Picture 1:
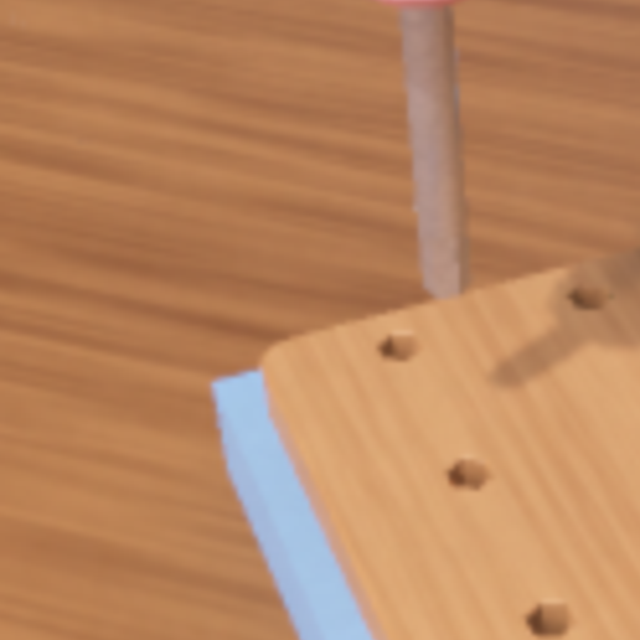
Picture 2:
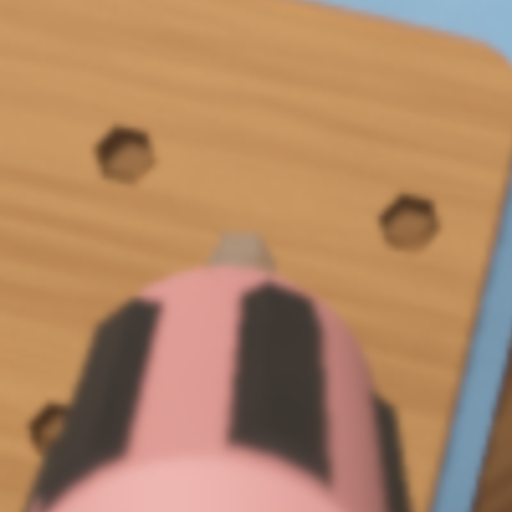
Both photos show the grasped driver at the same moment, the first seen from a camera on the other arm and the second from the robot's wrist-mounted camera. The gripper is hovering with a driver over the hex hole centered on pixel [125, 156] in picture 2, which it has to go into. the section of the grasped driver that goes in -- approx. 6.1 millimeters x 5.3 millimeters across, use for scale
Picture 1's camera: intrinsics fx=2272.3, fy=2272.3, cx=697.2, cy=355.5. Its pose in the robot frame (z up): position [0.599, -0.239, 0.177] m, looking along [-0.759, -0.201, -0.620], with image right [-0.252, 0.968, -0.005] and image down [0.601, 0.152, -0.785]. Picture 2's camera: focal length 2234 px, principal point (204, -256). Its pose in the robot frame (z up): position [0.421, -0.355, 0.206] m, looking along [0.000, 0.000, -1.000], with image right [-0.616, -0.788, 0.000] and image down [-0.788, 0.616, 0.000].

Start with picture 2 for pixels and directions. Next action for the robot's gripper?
Swing the driver's rear end 2° right, pivoting on its tip. Roll it 13° clockwise, as seen from its rear end. Move the driver 11 mm left and 6 mm toward the top of the picture. Then guide it straight in.
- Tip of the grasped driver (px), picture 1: (447, 287)
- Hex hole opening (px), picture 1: (469, 473)
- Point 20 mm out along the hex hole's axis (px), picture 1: (458, 351)
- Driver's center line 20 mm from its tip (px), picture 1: (437, 159)
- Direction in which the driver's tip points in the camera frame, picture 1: [-0.01, 0.76, 0.65]
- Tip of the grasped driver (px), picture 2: (241, 261)
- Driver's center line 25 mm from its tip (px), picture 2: (234, 331)
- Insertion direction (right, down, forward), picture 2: [0.00, 0.00, 1.00]
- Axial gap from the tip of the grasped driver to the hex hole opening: 21 mm
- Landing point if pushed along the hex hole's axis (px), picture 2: (238, 212)
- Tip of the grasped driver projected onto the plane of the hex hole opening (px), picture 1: (459, 412)
